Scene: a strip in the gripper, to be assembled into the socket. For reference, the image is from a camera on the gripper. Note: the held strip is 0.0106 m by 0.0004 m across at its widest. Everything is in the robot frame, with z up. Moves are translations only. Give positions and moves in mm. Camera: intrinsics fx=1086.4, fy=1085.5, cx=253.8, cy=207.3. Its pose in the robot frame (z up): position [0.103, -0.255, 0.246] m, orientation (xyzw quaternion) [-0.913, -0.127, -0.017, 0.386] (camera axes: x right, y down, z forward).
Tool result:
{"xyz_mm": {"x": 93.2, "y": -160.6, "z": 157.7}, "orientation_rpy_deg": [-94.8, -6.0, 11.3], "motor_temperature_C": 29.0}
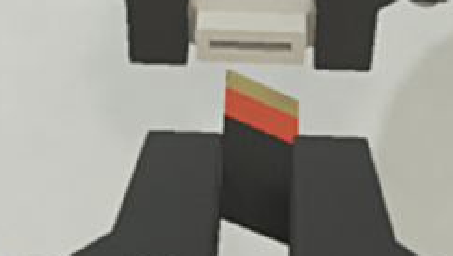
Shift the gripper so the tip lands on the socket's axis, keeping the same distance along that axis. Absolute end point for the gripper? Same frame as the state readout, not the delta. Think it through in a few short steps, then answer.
Now at {"x": 93.2, "y": -160.6, "z": 157.7}
Move by {"x": -1.7, "y": -0.5, "z": -1.6}
x: 93.2 - 1.7 = 91.5
y: -160.6 - 0.5 = -161.1
z: 157.7 - 1.6 = 156.1
Answer: {"x": 91.5, "y": -161.1, "z": 156.1}
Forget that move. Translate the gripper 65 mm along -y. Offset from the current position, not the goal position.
{"x": 0.0, "y": -65.0, "z": 0.0}
